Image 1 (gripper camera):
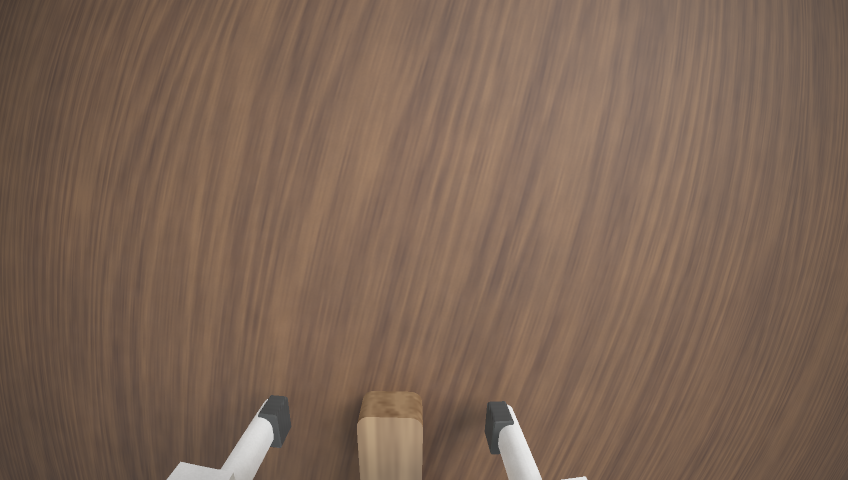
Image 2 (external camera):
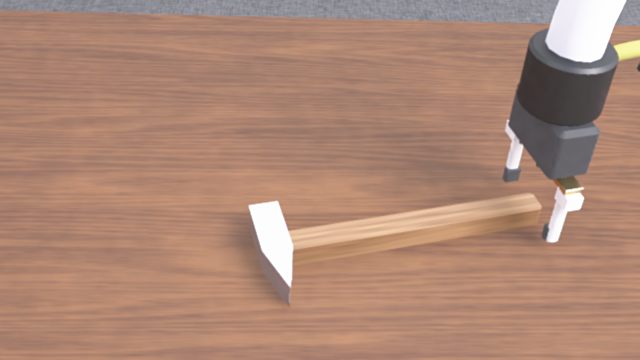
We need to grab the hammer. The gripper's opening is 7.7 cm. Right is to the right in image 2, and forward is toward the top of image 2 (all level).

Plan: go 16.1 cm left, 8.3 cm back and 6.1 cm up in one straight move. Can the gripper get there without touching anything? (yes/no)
yes
